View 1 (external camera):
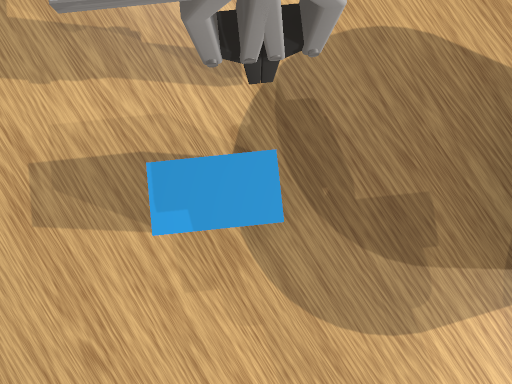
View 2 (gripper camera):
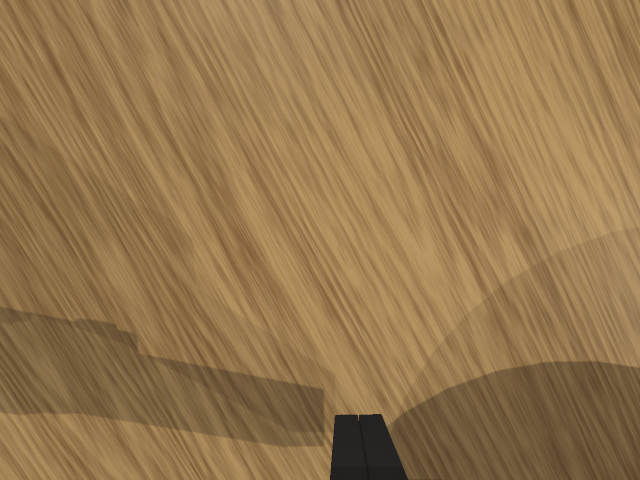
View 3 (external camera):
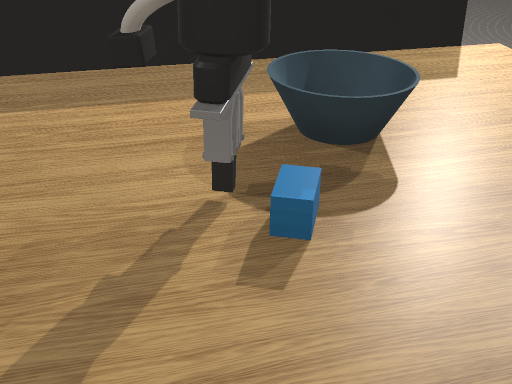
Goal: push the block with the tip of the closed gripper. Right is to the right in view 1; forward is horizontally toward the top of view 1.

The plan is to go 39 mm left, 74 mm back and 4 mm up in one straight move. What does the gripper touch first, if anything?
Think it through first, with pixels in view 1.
Path of the gripper's tip: (259, 66) to (176, 218)
Height above the table: 8 mm to 11 mm
After 46 mm, a finger hits the block at (211, 157).
Answer: The block
